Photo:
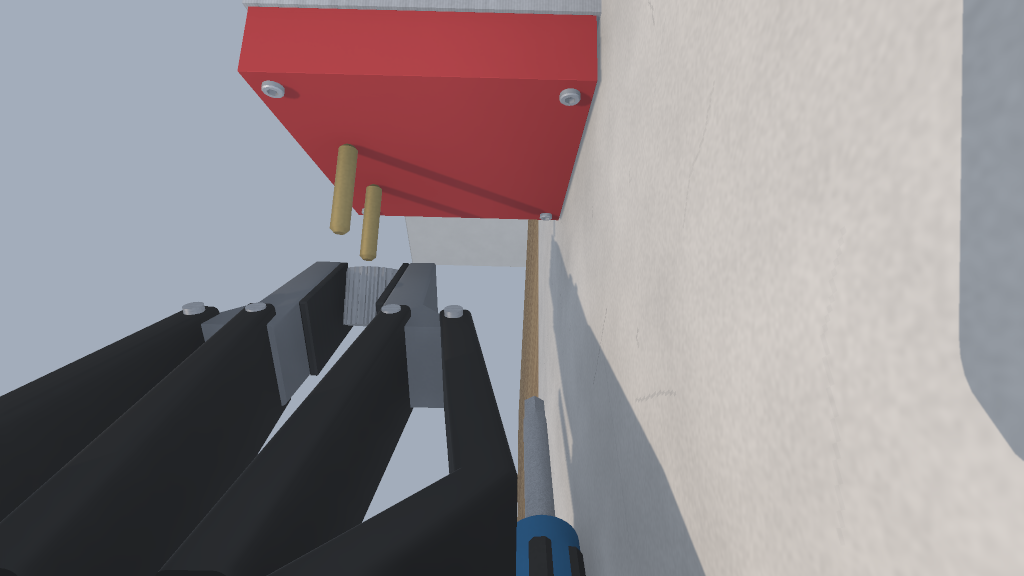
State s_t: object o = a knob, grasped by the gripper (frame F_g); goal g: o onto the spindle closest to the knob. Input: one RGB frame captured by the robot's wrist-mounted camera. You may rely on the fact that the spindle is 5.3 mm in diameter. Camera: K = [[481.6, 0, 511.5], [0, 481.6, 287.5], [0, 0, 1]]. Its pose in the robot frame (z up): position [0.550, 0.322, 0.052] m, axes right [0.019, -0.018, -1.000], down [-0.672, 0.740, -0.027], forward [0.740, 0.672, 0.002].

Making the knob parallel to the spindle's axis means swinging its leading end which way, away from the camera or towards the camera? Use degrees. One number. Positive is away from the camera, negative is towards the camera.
+5

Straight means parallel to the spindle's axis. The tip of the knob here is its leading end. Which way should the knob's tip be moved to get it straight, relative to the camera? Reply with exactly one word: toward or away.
away

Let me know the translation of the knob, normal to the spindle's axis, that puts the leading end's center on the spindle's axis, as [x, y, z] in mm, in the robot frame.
[0.1, 0.2, 3.4]

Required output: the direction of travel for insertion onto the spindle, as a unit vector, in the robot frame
[0.82, -0.58, 0.00]

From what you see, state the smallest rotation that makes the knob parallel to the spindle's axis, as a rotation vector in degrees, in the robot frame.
[0, 0, 5]
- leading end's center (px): x=376, y=271
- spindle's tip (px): x=367, y=259
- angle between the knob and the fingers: 61°
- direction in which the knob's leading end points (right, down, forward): [0.03, -0.99, 0.13]
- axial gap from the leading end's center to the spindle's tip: 3.8 mm
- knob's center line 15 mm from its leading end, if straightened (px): x=372, y=315
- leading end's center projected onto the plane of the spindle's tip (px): x=377, y=259
